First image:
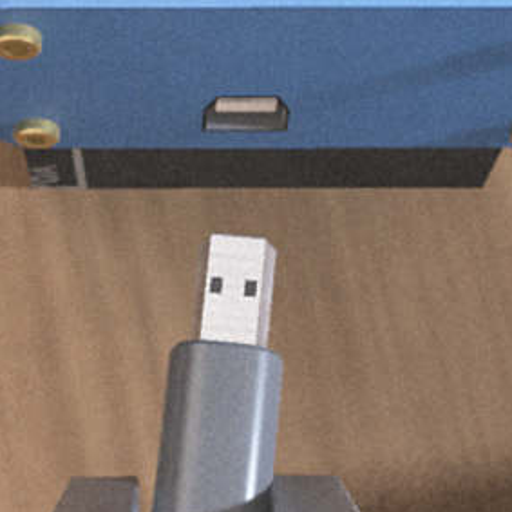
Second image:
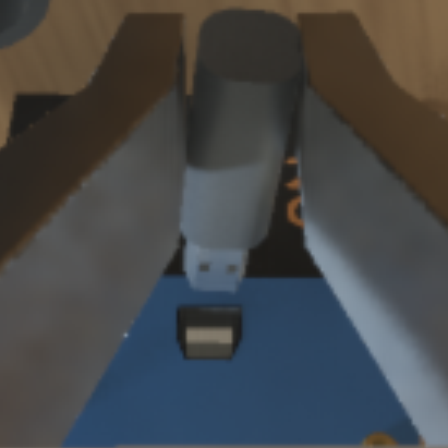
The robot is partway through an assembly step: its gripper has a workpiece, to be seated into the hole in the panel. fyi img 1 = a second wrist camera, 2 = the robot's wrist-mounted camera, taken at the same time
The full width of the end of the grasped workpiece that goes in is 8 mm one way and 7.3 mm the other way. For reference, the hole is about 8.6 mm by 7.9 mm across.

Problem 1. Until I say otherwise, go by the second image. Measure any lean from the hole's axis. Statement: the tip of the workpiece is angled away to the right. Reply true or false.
false

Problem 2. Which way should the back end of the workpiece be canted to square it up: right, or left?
It should be canted left.

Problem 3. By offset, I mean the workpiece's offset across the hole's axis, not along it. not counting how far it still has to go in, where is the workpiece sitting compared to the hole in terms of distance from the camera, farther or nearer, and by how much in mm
farther, 0.7 mm

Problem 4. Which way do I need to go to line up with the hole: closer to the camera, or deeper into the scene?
Closer to the camera.

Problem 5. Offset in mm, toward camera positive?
-0.7 mm

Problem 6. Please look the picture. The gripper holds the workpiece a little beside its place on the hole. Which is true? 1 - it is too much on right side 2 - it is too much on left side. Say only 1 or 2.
1

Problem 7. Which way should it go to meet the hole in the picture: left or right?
Left

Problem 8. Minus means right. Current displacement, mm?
-1.1 mm
